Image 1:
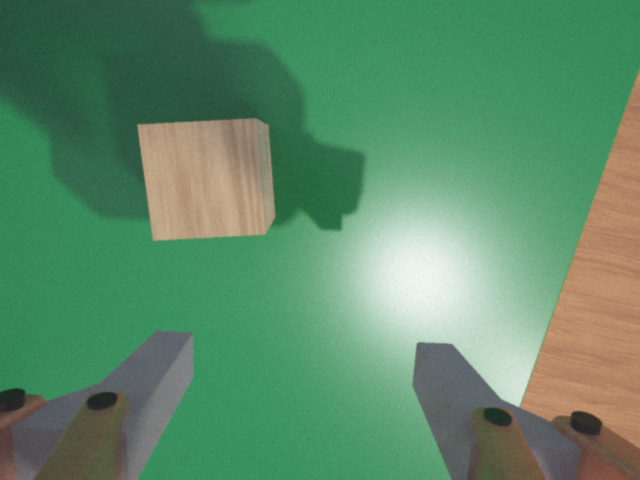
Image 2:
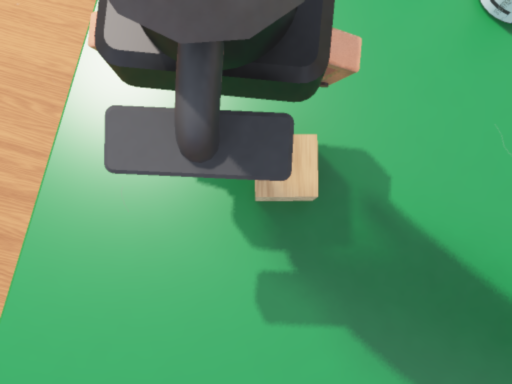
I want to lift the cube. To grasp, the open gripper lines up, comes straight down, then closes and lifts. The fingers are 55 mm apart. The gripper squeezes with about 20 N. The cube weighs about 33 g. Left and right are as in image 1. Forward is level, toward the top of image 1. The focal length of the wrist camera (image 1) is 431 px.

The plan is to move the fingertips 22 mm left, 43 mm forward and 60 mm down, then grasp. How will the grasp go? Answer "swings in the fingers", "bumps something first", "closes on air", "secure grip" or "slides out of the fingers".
bumps something first
